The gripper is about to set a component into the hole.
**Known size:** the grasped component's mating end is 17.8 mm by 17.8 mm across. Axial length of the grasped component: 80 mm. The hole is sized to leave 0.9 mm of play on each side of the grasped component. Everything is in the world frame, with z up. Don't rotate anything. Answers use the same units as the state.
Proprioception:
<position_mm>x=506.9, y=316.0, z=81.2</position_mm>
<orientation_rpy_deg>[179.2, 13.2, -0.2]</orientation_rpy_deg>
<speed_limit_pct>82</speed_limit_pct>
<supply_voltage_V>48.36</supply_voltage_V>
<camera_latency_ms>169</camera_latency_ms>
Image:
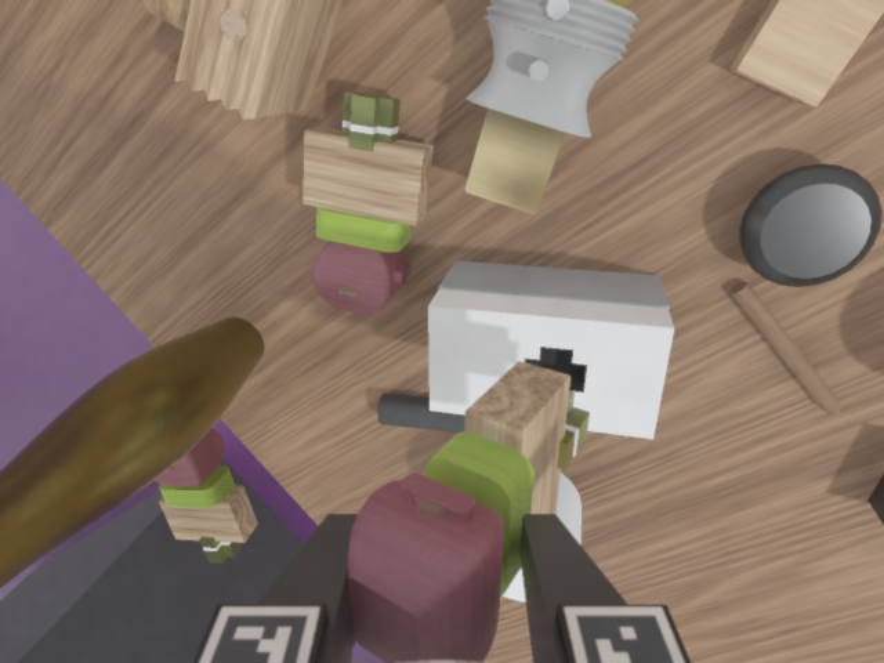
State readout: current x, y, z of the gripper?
x=506.9, y=316.0, z=81.2
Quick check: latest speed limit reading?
82%
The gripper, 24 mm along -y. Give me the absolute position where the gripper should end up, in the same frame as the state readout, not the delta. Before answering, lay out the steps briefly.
Now at x=506.9, y=316.0, z=81.2
Move by x=0.0, y=-24.0, z=0.0
x: 506.9 + 0.0 = 506.9
y: 316.0 - 24.0 = 292.0
z: 81.2 + 0.0 = 81.2
Answer: x=506.9, y=292.0, z=81.2
